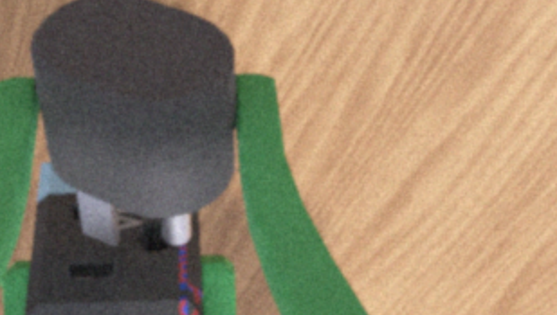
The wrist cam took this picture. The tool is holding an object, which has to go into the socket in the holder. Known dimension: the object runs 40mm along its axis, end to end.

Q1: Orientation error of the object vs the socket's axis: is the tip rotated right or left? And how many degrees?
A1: Right, 1°
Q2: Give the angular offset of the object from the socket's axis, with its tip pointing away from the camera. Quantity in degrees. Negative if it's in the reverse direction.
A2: 0
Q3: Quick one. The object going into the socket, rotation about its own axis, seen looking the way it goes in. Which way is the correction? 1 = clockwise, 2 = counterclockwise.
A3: 2
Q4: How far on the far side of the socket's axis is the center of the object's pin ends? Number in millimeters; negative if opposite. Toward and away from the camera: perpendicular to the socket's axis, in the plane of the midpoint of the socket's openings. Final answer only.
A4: -1
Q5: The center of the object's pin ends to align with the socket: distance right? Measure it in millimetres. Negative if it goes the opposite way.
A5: -5
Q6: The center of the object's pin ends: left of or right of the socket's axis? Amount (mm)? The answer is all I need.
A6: Right, 5 mm
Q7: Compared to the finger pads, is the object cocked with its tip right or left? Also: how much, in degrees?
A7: Right, 2°
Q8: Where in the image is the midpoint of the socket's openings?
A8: [121, 238]
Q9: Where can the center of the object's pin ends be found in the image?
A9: [146, 223]
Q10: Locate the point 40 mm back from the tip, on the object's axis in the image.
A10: [131, 45]
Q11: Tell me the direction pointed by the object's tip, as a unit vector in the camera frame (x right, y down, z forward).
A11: [0.03, 0.74, 0.67]
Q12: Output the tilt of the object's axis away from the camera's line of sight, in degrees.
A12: 40°
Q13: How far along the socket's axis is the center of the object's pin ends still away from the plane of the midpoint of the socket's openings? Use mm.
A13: 4 mm
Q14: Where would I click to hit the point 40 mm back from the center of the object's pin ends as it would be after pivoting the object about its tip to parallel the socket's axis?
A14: [135, 43]
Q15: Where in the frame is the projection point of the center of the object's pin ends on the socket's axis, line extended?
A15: [120, 222]
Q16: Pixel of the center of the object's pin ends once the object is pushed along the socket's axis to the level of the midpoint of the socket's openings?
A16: [147, 238]
